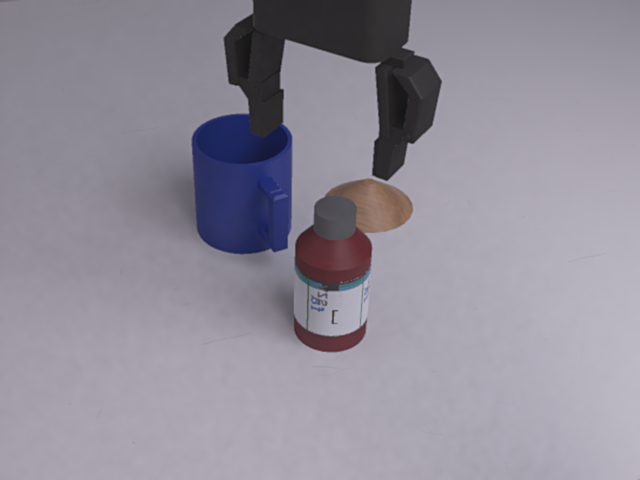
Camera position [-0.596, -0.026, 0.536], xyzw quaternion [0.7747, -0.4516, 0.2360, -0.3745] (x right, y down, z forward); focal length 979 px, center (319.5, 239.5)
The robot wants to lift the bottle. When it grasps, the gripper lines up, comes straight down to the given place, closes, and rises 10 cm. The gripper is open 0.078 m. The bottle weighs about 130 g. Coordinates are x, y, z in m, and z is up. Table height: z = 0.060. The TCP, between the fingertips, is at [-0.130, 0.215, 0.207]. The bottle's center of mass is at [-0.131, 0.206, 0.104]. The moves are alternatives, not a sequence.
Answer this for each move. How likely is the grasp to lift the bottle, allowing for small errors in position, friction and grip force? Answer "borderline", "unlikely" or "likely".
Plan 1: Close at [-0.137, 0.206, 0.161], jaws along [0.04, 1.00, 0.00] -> likely
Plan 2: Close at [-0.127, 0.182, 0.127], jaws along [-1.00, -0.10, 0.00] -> borderline
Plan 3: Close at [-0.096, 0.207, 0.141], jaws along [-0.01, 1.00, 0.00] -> unlikely
